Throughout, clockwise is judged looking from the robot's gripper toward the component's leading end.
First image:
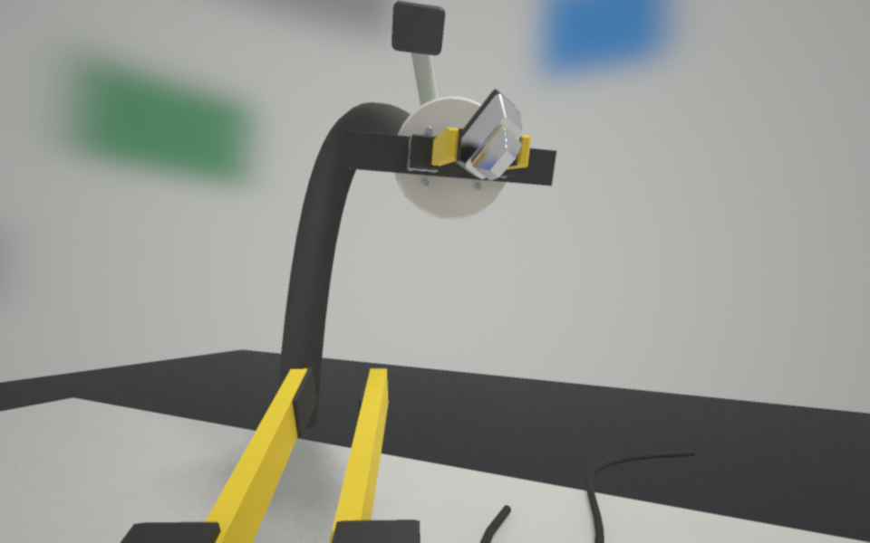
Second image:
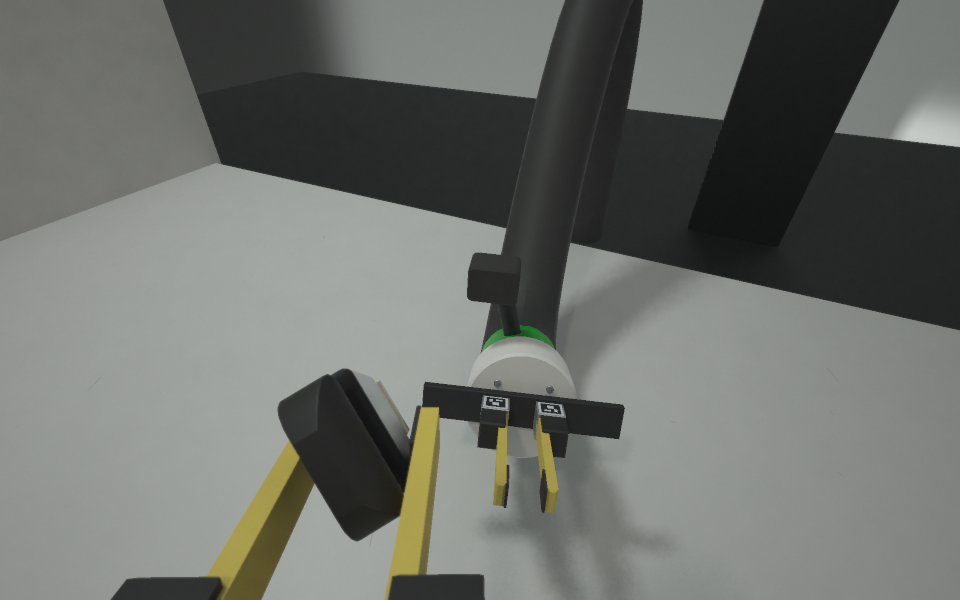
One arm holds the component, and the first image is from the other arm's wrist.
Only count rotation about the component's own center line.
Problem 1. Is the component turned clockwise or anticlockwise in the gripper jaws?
anticlockwise
